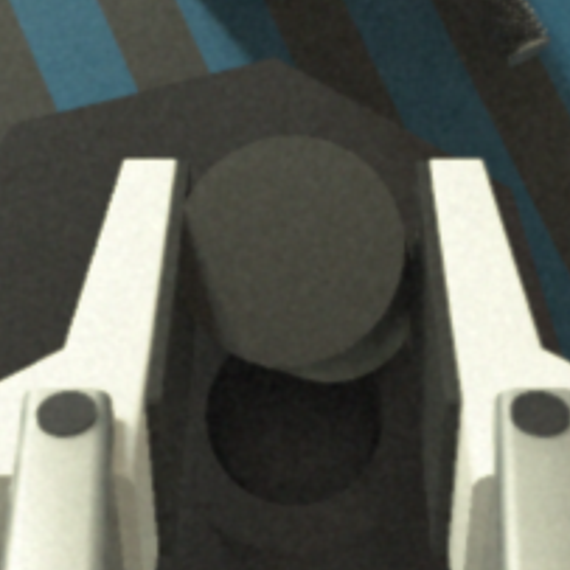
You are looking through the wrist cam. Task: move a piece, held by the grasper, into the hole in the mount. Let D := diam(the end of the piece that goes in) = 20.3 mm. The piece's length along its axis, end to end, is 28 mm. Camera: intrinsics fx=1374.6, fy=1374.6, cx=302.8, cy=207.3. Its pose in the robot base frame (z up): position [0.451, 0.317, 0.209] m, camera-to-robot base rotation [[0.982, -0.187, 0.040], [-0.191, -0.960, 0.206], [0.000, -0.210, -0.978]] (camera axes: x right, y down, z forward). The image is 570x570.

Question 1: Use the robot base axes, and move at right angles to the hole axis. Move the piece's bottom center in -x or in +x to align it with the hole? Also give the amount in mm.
6.4 mm -x
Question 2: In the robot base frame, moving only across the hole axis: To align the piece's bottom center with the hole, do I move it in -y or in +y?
-y
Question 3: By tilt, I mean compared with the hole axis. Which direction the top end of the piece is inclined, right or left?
It is inclined to the left.
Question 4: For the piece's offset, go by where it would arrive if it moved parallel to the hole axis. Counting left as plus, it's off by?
-4.1 mm
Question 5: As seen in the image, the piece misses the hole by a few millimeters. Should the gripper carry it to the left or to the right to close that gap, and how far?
To the left, 4.1 mm
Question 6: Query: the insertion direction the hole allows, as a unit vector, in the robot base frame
[0.00, 0.00, -1.00]
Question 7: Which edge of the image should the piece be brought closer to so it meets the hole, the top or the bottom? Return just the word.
bottom
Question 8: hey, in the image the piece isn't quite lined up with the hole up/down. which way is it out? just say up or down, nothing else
up
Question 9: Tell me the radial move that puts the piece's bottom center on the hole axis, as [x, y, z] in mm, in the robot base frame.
[-6.4, -11.7, 0.0]
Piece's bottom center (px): (331, 294)
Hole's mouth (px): (294, 414)
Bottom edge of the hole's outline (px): (294, 505)
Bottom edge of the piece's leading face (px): (331, 381)
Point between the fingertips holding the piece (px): (303, 235)
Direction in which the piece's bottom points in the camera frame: [0.16, 0.21, 0.96]
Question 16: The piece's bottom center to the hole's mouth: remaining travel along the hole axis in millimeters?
Unclear when looking along the axis: roughly 0 to 15 mm. A look from the side would help.
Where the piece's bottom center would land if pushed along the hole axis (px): (329, 305)
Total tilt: 9°
